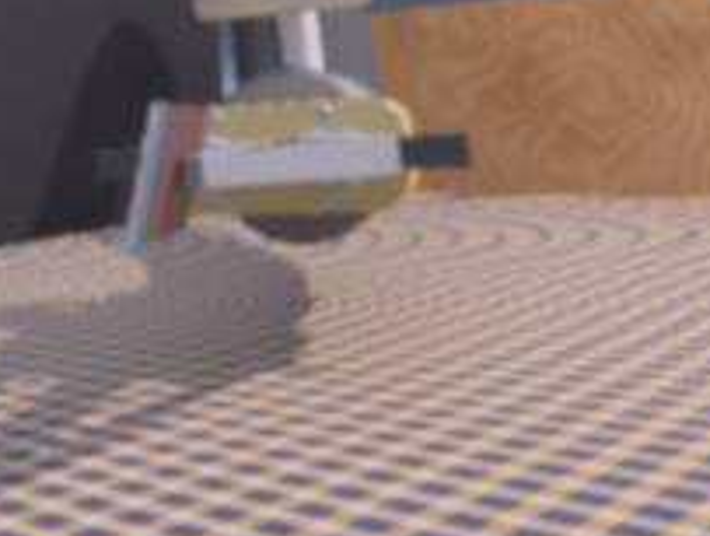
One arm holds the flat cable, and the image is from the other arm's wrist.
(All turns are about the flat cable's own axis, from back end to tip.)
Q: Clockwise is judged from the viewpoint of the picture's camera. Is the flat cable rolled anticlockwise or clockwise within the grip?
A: clockwise
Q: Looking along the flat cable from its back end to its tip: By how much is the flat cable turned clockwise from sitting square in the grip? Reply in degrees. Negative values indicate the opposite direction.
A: -16
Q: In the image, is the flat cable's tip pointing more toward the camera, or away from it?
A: toward
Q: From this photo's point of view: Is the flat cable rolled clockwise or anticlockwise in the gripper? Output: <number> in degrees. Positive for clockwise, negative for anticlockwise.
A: 16
